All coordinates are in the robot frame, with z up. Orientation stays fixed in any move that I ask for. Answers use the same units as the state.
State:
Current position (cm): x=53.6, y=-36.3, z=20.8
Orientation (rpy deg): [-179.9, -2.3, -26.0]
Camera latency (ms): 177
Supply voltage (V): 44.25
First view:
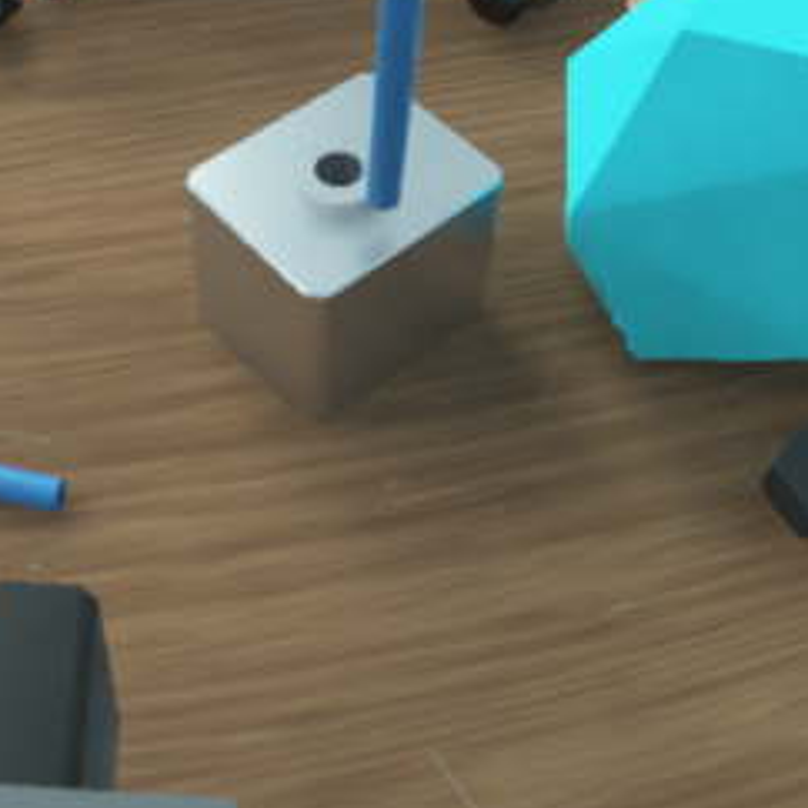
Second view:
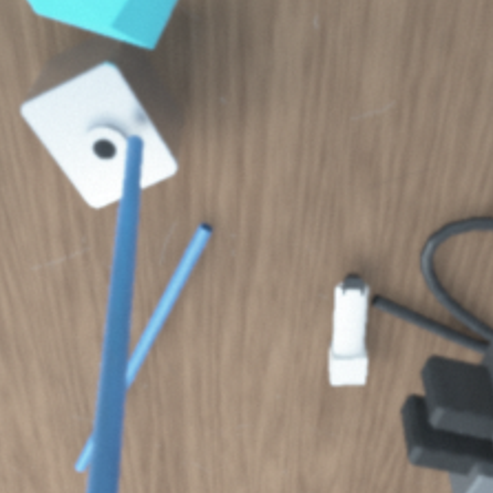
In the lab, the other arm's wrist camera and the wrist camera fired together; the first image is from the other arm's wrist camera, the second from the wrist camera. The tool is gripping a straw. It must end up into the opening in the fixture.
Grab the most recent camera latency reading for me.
177 ms
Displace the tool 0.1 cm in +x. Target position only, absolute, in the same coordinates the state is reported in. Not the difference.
x=53.7, y=-36.3, z=20.8
